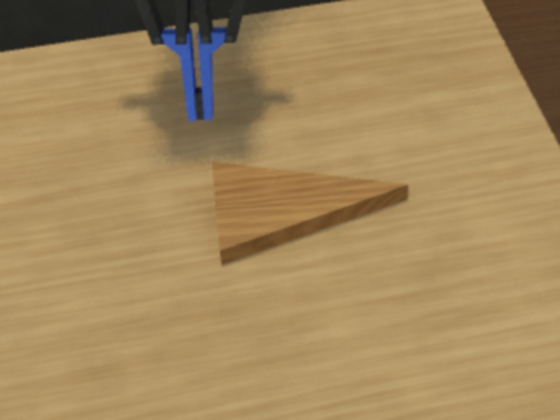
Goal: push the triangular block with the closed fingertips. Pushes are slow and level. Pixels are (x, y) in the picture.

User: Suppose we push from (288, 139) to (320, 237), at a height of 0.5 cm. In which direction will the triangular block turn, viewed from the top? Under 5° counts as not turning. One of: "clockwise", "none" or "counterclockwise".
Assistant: clockwise
